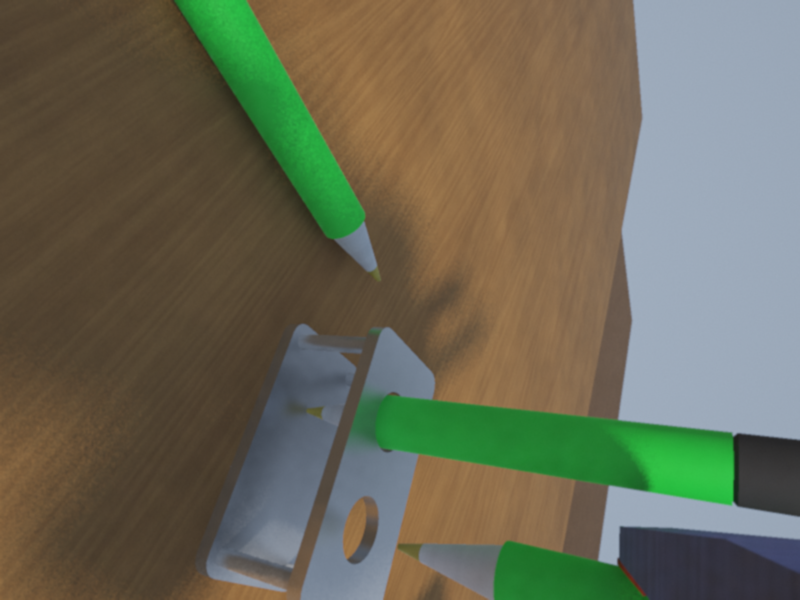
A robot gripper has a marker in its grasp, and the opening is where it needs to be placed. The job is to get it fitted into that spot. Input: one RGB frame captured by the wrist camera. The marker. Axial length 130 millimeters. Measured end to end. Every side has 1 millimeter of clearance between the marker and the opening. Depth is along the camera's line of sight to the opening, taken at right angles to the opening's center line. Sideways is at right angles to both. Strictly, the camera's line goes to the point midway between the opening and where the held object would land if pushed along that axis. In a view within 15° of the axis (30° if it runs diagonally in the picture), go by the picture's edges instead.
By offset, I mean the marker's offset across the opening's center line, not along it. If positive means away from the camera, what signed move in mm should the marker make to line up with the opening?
-4.8 mm
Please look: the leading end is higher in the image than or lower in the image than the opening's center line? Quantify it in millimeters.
Lower, 1.8 mm
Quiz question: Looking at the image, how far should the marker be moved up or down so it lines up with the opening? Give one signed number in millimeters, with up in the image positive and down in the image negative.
+1.8 mm
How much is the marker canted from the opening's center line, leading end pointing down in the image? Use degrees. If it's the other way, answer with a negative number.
0.0
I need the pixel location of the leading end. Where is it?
[398, 546]
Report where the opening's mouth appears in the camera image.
[361, 529]
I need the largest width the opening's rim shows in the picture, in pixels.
70 px
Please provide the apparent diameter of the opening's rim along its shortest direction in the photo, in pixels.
33 px
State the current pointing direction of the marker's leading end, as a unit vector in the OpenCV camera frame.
[-0.87, -0.01, 0.49]
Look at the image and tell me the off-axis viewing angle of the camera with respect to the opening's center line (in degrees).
59.4°
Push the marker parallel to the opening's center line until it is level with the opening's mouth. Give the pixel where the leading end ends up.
[368, 538]
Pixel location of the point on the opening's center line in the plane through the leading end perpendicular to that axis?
[392, 537]
